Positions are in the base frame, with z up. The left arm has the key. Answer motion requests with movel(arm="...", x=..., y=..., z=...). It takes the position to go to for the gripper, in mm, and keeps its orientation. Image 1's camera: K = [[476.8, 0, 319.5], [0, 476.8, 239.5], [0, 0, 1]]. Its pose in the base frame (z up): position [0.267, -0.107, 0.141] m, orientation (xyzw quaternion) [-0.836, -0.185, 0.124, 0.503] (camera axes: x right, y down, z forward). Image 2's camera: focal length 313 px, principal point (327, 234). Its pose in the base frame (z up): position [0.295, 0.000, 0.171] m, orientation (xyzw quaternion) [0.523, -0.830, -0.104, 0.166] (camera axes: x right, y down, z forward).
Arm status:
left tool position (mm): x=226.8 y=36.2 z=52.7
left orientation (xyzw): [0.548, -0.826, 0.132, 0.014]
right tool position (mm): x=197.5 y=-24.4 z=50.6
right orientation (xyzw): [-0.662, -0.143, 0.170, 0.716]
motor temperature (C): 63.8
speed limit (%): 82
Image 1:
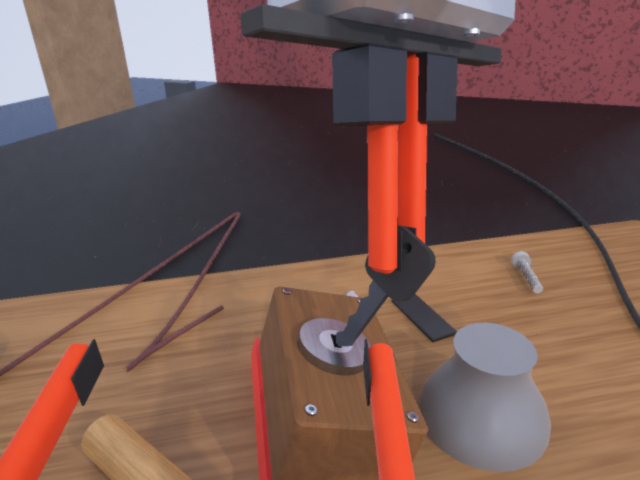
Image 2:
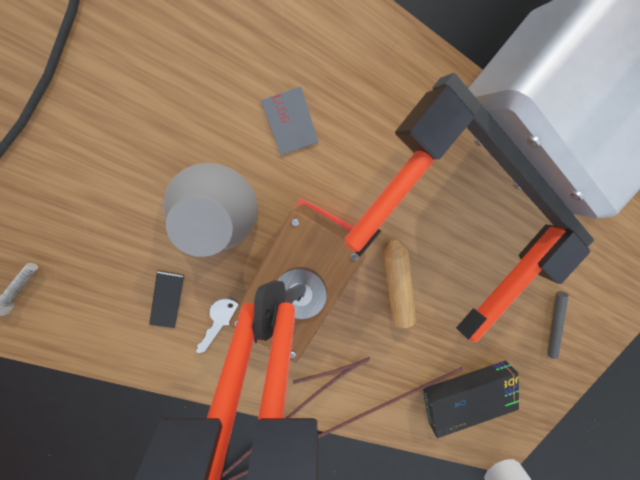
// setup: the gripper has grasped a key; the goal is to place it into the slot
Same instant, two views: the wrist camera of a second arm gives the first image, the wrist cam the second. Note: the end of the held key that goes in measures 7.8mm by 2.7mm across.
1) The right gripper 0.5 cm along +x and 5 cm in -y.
movel(arm="right", x=202.5, y=-74.4, z=50.6)

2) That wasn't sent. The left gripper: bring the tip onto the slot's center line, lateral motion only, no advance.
movel(arm="left", x=224.2, y=39.9, z=52.7)
